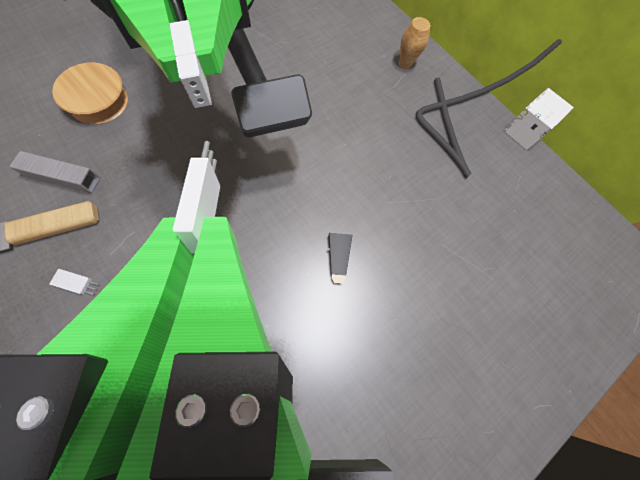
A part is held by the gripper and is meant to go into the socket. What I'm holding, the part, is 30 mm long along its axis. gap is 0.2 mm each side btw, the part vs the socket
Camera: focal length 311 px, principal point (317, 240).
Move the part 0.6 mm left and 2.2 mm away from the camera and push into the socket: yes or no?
No. Tilt the part's rear end 17° right and 8° away from the camera, pivoting on its tip. Then make that move, and push it straight in.
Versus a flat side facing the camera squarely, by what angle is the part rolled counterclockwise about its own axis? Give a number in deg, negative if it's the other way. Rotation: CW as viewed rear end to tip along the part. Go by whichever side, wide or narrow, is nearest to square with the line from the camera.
25
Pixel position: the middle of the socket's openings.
(196, 92)
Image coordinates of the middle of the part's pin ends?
(211, 152)
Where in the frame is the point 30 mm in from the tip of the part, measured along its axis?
(191, 242)
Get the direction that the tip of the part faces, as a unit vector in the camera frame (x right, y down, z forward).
[-0.01, -0.87, 0.49]
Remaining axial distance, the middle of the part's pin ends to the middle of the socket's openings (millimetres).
24.8 mm
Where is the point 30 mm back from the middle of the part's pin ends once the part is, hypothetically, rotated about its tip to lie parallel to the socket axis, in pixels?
(230, 246)
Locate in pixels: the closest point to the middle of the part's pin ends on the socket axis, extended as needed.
(209, 156)
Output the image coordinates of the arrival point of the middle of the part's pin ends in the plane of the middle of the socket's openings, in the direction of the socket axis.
(197, 86)
